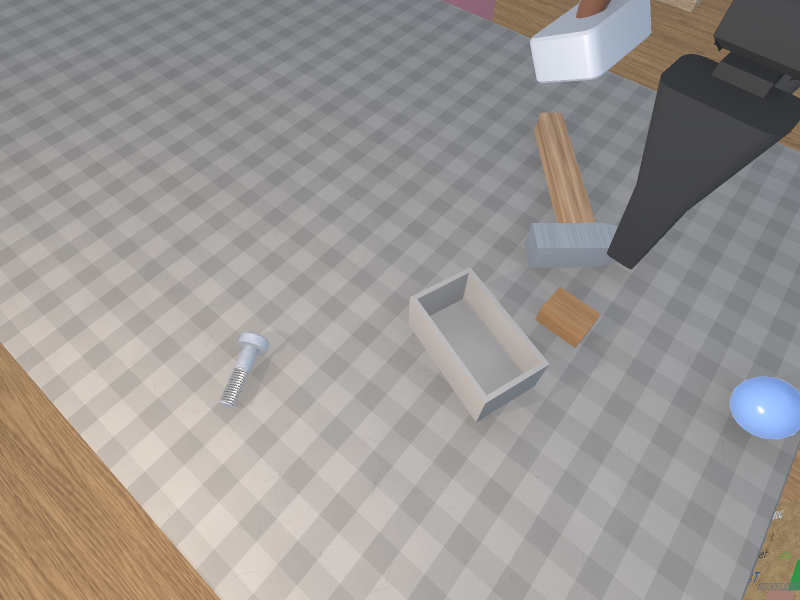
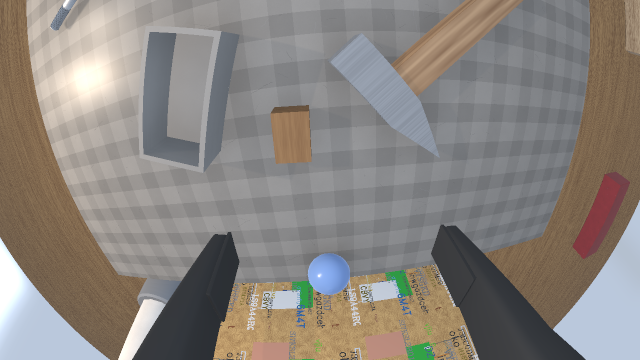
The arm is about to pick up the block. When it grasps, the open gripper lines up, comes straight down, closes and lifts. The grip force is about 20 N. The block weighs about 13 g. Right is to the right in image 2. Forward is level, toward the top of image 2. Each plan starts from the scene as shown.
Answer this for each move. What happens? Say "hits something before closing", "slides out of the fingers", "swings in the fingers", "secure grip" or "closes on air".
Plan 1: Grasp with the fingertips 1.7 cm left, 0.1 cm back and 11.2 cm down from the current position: secure grip
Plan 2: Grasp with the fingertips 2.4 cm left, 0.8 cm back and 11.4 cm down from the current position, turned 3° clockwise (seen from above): secure grip
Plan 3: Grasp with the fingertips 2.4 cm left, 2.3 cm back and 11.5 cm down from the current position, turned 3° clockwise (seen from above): closes on air
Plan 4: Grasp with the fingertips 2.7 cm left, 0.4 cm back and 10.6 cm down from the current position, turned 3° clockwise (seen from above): secure grip
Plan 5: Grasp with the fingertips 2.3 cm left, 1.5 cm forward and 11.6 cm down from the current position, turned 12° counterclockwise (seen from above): secure grip
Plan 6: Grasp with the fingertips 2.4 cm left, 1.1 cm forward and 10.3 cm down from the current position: secure grip
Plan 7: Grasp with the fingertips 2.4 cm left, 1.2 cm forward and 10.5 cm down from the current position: secure grip
